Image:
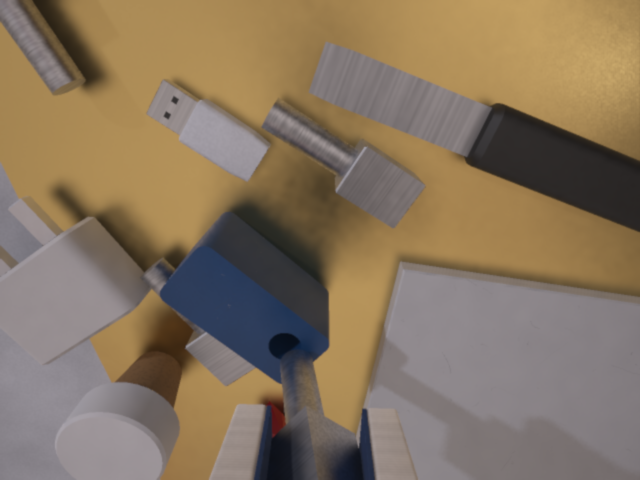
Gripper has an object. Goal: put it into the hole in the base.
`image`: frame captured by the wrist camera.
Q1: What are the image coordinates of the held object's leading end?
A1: [296, 362]
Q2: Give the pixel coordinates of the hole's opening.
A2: [285, 346]
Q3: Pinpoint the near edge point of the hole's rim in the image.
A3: [286, 332]
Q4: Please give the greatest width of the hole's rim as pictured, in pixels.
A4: 33 px
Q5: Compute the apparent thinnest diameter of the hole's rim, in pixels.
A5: 27 px
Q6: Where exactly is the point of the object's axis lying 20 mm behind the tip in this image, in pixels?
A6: [304, 413]
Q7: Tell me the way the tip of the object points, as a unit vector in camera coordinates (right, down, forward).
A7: [-0.15, -0.39, 0.91]
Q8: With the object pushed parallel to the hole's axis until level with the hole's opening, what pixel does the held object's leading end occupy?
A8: [296, 357]
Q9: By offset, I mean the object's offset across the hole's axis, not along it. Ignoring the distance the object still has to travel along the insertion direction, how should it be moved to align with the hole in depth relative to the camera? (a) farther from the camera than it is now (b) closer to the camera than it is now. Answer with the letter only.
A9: b
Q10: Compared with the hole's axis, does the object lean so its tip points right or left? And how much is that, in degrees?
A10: left, 10°
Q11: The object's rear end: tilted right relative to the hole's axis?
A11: yes
